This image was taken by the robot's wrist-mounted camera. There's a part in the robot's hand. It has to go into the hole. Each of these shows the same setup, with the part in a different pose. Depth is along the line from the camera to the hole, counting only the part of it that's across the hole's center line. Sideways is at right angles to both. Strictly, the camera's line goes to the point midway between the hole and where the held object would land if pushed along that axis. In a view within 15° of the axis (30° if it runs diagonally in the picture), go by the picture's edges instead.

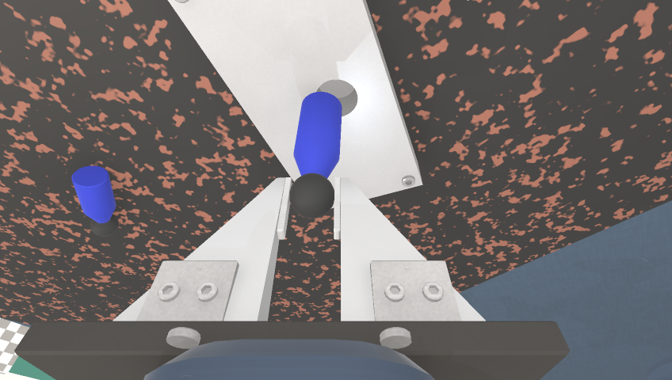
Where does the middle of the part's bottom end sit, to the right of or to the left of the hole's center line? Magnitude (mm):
left, 5 mm

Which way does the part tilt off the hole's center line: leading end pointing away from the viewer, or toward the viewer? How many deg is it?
toward, 7°

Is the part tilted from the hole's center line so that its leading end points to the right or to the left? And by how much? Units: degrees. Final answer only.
right, 1°

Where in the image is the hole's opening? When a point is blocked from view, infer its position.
(336, 99)

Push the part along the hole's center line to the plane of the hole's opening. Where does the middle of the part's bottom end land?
(322, 103)

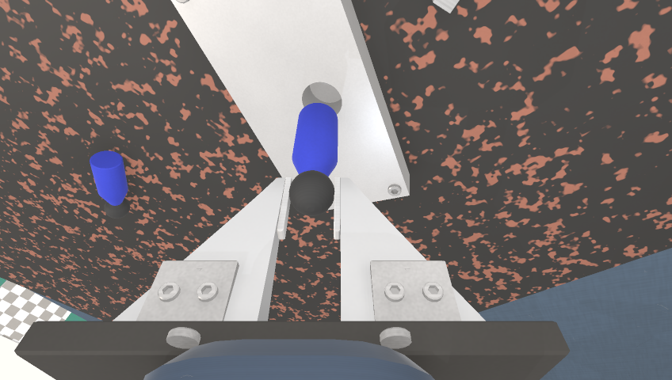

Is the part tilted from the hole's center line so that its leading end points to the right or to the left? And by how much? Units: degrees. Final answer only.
left, 8°

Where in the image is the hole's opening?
(321, 101)

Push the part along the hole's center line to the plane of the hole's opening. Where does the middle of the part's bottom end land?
(321, 110)
